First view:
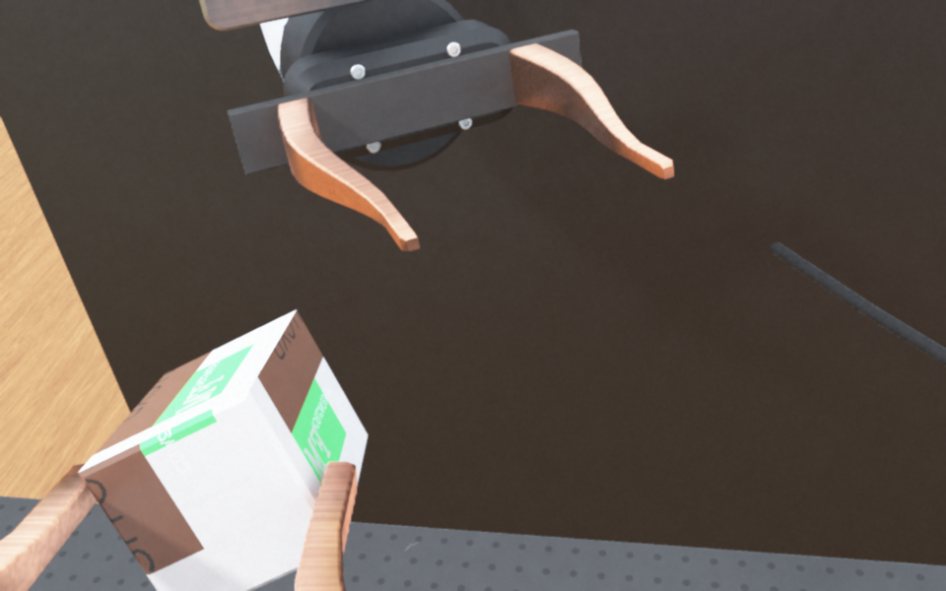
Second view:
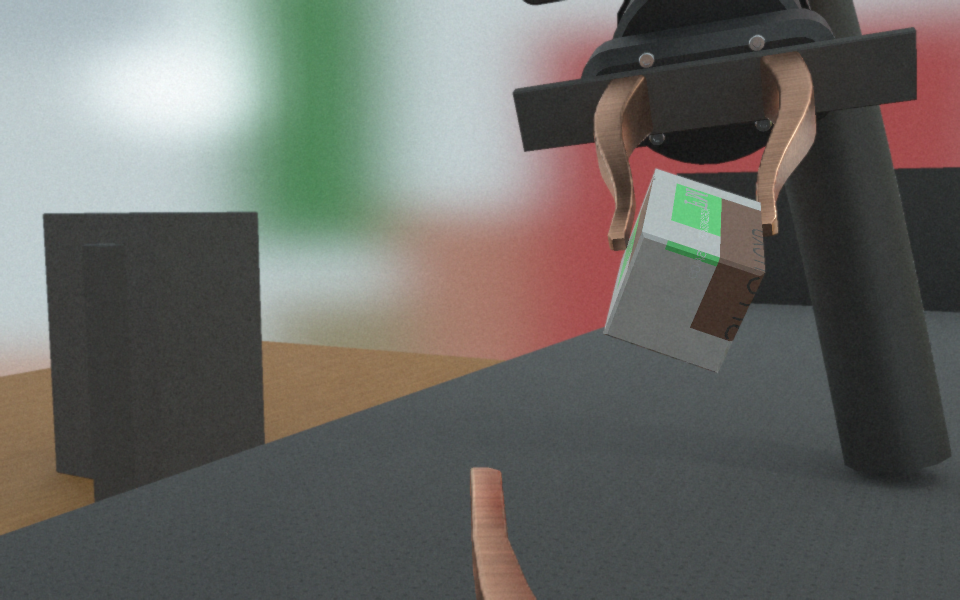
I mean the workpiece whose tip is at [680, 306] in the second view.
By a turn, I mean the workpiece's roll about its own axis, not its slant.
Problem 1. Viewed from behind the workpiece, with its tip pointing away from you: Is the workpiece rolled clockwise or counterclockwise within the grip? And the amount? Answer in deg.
27° counterclockwise

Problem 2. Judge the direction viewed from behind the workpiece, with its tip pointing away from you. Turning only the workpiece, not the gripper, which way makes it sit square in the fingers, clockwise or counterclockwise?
Clockwise

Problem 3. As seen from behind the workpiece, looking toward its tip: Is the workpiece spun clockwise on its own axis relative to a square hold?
No

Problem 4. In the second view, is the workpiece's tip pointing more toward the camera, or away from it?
Toward

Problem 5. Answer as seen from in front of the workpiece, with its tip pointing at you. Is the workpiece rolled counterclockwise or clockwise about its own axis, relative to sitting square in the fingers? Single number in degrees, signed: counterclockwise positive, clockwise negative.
-27
